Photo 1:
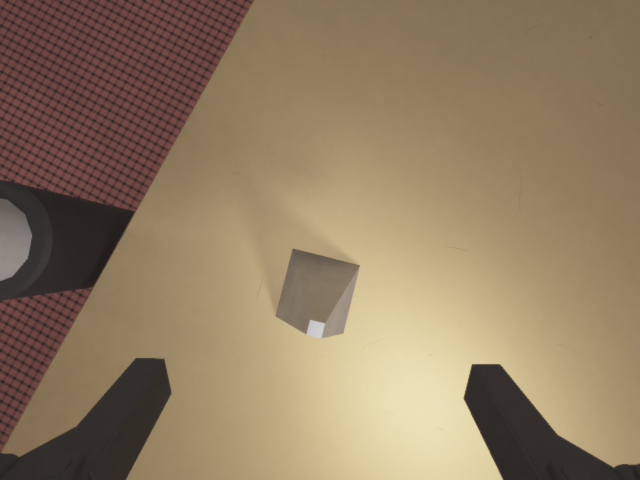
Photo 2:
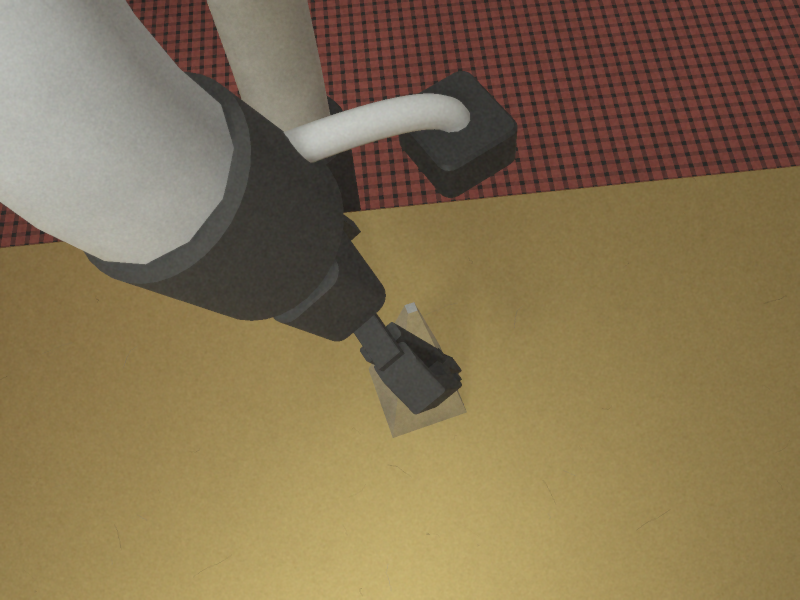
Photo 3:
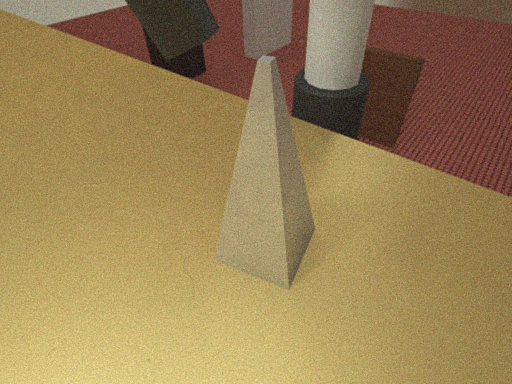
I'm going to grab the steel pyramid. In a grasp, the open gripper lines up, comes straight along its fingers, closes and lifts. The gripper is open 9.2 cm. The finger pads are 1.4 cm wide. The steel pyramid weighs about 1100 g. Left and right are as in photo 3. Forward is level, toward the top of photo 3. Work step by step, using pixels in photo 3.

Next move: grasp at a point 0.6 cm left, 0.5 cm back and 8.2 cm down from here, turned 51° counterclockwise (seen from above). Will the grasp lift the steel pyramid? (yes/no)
Open fingertips: [193, 137] and [297, 221]
Their height above the table: 7.0 cm
Way in: clear.
The fingers overlap it by 1.3 cm from their tips.
They meet a corner or a slope.
That's too steep for friction to hold.
Answer: no
